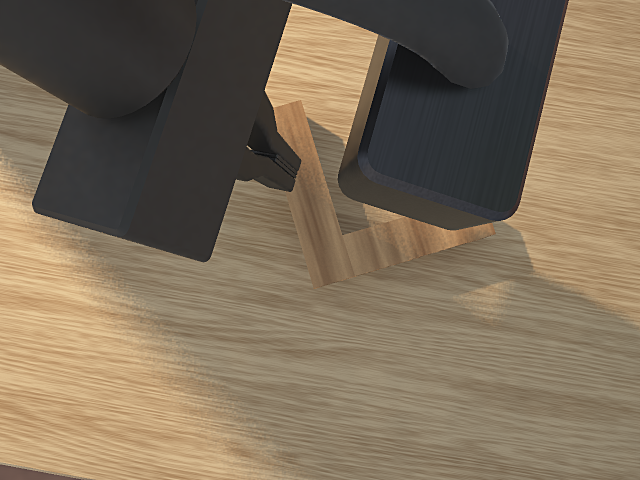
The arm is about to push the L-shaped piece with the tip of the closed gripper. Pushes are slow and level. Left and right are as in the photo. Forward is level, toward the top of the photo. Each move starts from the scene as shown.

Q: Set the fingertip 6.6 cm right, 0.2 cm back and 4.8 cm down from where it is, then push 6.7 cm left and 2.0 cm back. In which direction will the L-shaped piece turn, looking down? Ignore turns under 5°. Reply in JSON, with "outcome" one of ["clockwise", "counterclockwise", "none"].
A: {"outcome": "none"}

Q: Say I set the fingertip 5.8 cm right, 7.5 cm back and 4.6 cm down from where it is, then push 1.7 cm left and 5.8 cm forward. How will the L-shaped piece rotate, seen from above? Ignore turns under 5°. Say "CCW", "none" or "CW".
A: none

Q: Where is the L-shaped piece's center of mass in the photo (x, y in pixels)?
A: (354, 213)

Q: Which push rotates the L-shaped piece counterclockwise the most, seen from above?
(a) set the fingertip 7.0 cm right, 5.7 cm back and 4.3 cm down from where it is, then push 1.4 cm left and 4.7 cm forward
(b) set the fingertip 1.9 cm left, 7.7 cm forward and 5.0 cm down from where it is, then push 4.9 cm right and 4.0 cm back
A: (a)

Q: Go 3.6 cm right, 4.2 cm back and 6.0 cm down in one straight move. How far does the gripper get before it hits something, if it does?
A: About 4.6 cm
